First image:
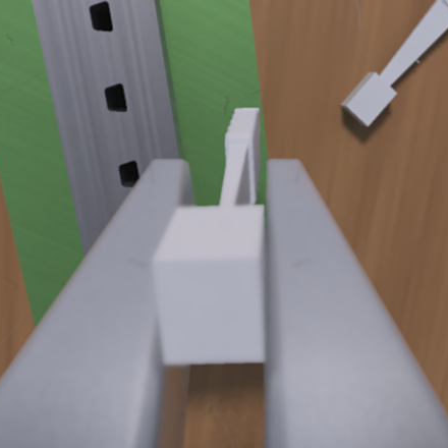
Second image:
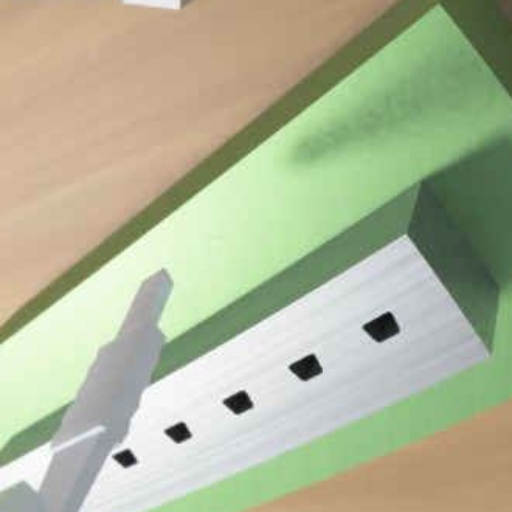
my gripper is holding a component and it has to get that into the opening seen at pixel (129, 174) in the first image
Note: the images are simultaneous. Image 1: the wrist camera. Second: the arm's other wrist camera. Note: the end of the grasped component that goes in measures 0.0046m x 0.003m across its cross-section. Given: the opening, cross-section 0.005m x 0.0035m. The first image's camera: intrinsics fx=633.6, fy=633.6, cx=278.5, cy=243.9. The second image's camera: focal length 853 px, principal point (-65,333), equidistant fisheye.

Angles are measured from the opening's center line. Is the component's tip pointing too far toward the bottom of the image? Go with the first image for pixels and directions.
No
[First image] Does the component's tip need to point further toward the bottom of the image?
Yes
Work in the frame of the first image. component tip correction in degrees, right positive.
-6
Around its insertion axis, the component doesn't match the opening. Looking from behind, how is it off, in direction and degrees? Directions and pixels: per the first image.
Clockwise by 5°
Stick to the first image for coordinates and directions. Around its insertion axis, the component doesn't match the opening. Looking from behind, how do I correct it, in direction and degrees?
Counter-clockwise by 5°
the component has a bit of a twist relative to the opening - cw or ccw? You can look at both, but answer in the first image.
cw
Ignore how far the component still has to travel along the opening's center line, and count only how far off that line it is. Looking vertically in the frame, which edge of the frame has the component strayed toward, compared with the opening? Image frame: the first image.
The top edge
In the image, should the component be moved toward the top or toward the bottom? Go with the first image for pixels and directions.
Bottom
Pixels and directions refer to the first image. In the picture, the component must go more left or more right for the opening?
More left
